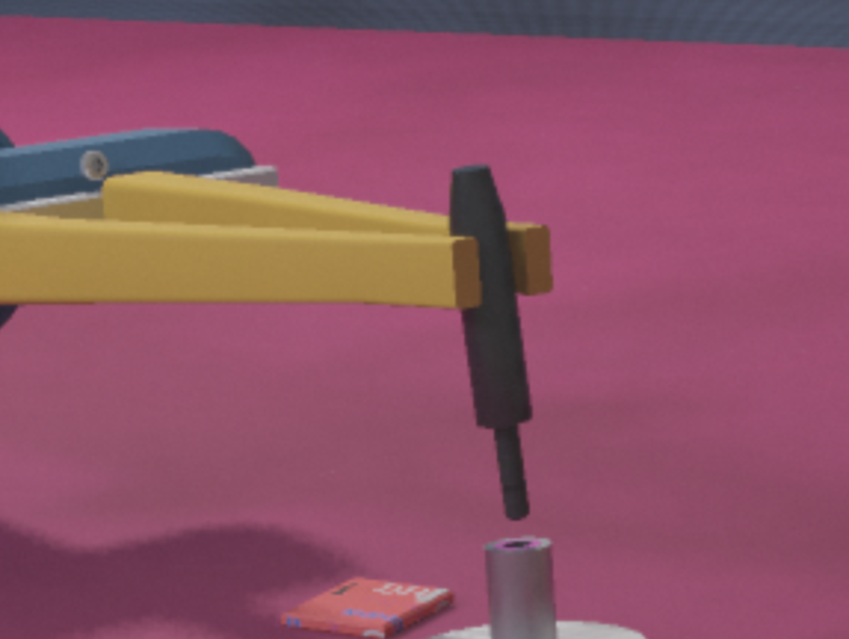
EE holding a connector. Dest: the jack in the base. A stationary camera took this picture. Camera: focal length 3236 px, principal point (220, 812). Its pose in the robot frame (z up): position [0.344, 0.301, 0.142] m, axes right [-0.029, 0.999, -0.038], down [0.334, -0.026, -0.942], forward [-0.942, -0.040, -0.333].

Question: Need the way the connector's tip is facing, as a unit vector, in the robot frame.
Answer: [-0.01, 0.13, -0.99]

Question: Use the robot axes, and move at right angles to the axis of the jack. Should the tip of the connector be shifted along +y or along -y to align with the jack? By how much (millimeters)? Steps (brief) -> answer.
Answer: Move right ≈ -0.3 mm, along [0.04, 1.00, 0.06]
Move farther from the camera ≈ 0.4 mm, along [-1.00, 0.04, -0.06]
y: -0.3 × 1.0 + 0.4 × 0.04 = -0.3 mm
Answer: -y, 0.3 mm

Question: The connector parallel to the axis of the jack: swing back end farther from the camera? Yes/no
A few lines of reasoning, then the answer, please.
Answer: If it were straight, the connector would be seen about 79° from end-on
It's seen about 75° from end-on
Its back end leans 79 - 75 = 4° closer to the camera, so its tip points farther from the camera
Answer: Yes

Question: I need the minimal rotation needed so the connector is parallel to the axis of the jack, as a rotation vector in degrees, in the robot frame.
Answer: [-4, -4, 0]

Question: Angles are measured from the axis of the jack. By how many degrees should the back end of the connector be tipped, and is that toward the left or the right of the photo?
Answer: 4°, toward the right.

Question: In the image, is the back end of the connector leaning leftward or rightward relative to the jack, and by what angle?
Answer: Leftward, 4°

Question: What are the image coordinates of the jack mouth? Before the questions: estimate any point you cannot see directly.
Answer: (517, 544)

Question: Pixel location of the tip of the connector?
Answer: (518, 518)

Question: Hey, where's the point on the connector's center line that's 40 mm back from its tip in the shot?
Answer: (479, 234)

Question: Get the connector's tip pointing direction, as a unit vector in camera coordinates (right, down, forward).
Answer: [0.16, 0.93, 0.33]

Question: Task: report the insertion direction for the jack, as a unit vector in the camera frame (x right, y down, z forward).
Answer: [0.09, 0.96, 0.27]

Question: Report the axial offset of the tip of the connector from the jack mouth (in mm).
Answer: 3.8 mm

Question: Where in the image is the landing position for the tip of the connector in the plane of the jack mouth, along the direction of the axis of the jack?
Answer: (520, 545)

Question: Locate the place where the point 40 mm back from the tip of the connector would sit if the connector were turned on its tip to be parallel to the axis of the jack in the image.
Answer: (499, 228)
